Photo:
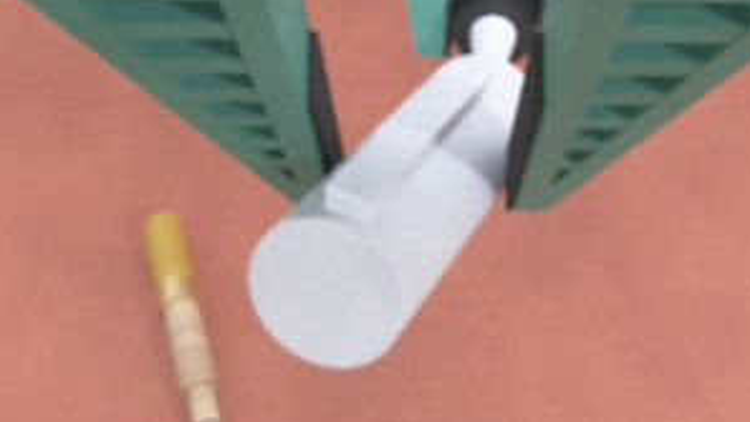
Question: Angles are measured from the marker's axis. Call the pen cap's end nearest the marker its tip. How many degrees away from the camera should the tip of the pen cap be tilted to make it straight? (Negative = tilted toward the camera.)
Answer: -20°
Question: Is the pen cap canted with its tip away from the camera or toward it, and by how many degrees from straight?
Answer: Tip away from the camera, 20°
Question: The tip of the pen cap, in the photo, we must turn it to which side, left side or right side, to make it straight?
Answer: left
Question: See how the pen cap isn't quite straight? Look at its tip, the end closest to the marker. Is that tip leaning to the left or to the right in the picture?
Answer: Right
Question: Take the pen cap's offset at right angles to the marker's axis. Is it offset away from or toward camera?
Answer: Toward
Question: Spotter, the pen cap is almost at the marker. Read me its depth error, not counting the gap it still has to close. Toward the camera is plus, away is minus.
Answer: +2.0 mm
